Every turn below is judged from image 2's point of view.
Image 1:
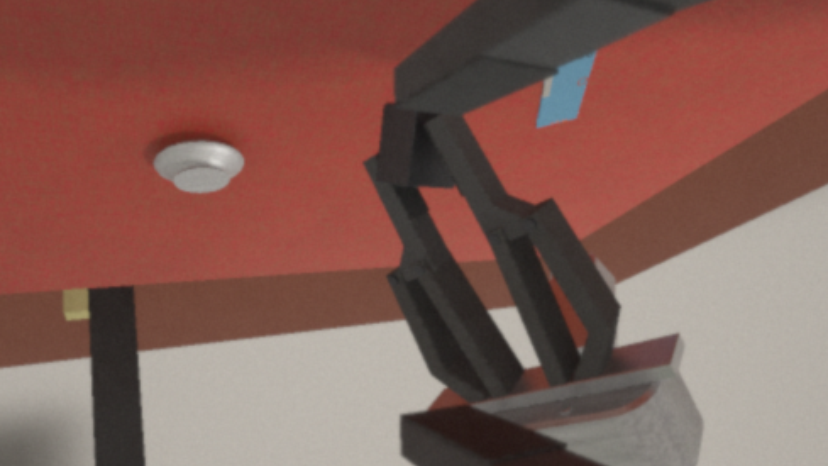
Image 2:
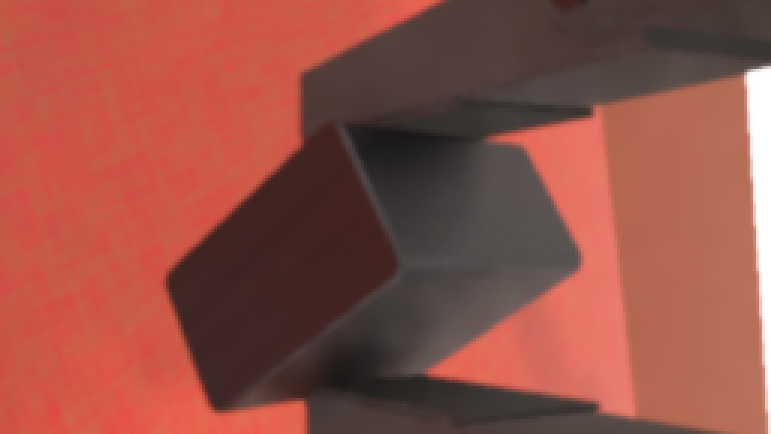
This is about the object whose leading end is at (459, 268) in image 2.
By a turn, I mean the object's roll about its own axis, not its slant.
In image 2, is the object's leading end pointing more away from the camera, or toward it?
away
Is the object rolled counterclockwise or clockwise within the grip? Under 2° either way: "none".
counterclockwise
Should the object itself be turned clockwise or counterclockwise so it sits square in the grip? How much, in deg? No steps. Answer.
29° clockwise
